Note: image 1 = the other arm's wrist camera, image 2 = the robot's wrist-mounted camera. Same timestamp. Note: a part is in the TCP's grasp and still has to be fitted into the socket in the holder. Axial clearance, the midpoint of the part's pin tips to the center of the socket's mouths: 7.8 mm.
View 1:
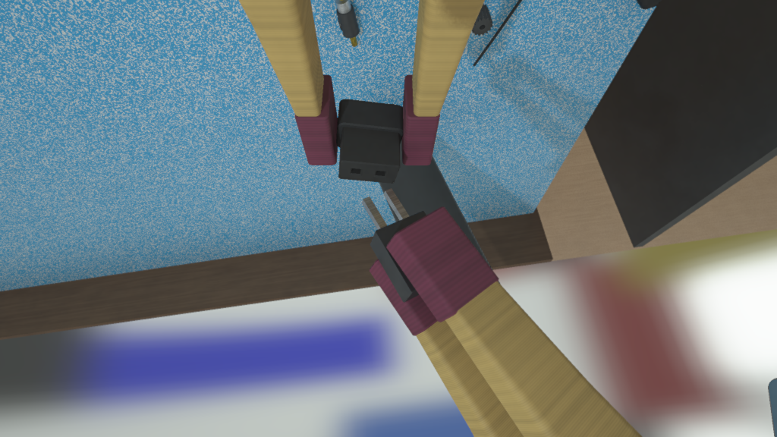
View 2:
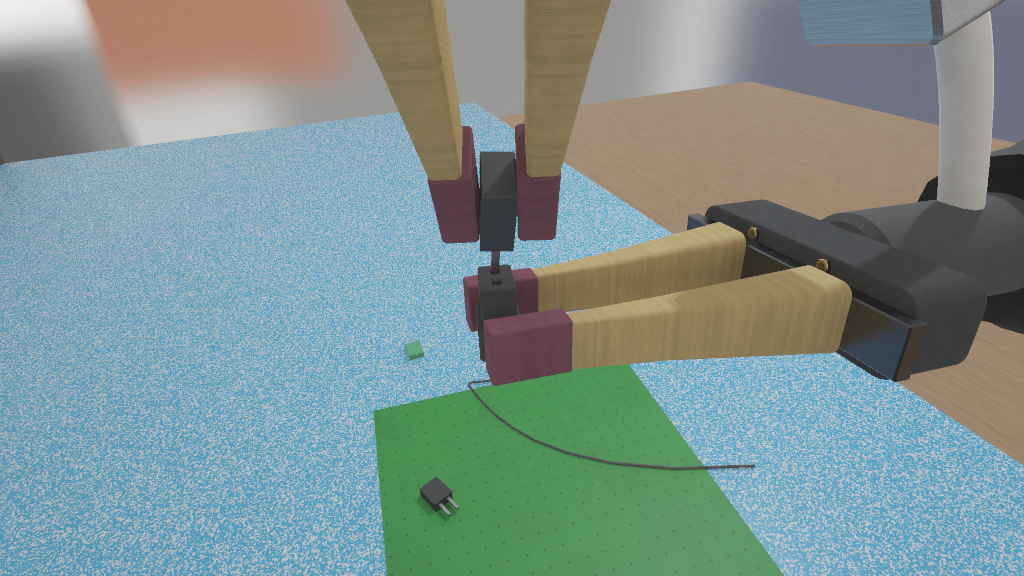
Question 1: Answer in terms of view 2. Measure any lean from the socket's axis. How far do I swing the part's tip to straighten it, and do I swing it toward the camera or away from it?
29.1°, toward the camera
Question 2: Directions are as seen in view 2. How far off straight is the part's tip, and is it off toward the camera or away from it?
29.1°, away from the camera
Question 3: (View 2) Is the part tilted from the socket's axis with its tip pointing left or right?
left
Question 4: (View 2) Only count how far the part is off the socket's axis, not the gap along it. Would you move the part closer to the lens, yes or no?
No
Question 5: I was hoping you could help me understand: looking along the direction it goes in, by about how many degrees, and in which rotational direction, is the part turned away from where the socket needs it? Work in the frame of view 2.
2.8° clockwise
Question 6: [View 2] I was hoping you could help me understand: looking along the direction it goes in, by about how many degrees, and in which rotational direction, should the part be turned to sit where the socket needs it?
2.8° counterclockwise
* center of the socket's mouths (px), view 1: [368, 173]
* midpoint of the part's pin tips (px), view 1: [376, 195]
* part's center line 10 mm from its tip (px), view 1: [392, 221]
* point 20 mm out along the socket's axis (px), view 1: [367, 230]
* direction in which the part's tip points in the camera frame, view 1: [-0.49, -0.80, 0.36]
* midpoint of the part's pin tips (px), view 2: [494, 256]
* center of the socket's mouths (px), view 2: [495, 276]
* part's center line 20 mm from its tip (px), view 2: [496, 209]
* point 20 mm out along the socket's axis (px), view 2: [491, 214]
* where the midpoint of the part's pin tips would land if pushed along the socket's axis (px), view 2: [495, 280]
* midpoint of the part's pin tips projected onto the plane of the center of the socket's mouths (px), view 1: [376, 174]
